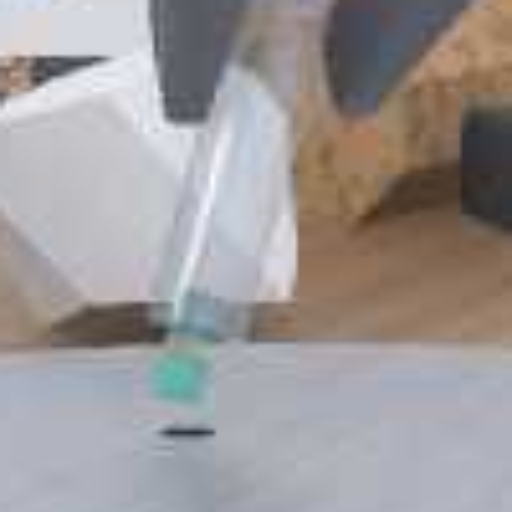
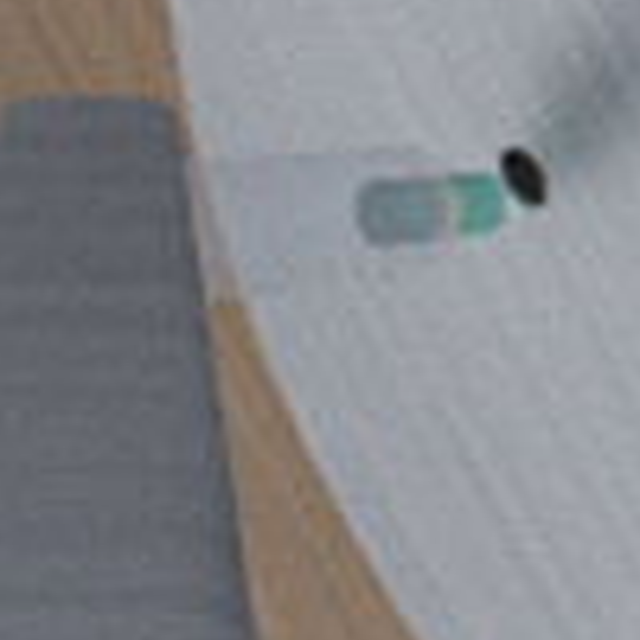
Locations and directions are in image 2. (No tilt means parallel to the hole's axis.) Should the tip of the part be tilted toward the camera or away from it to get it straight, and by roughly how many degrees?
Toward the camera, 11°
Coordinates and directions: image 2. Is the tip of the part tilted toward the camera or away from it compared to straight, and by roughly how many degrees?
Away from the camera, 11°
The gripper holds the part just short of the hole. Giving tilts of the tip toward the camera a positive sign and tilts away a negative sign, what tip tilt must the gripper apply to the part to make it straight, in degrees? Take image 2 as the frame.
+11°
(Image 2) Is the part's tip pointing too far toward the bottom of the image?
Yes
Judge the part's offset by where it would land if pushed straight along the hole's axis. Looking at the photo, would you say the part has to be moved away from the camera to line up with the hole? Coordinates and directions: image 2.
No
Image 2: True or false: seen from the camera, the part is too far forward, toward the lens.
False
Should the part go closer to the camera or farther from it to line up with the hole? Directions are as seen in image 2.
Closer
